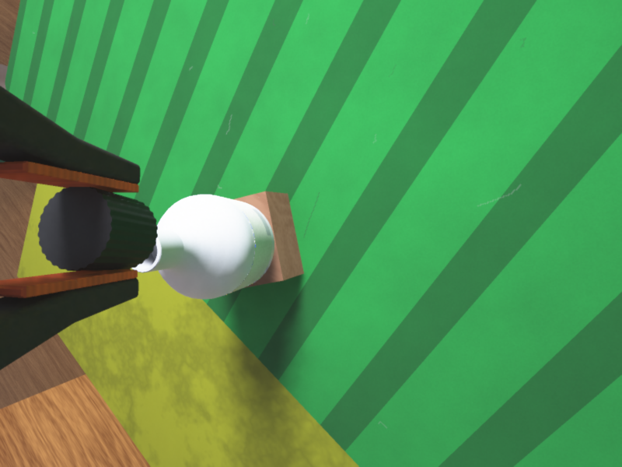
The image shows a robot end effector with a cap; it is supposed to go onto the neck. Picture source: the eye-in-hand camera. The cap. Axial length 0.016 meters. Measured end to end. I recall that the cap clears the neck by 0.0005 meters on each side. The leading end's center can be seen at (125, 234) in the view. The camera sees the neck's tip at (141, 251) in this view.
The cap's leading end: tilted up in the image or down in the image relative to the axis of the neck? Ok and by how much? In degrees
down, 6 deg
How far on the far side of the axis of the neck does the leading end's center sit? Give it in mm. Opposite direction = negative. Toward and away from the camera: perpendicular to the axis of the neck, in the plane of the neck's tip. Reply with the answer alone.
-10
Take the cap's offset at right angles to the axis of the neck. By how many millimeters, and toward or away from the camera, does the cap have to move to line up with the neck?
10 mm away from the camera.
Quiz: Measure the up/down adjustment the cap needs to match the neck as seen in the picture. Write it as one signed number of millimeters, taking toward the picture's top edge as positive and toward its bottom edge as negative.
-5 mm
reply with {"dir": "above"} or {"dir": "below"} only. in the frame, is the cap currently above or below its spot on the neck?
{"dir": "above"}
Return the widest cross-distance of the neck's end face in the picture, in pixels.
43 px
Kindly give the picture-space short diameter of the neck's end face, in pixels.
37 px
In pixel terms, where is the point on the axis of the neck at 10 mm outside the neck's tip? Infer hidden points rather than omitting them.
(117, 252)
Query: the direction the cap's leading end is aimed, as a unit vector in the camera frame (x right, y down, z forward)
[0.18, 0.10, 0.98]
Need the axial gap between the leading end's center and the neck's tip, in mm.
18 mm
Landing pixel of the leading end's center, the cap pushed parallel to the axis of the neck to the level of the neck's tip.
(168, 234)
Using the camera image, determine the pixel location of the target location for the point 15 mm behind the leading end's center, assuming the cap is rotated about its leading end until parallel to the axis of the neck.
(74, 233)
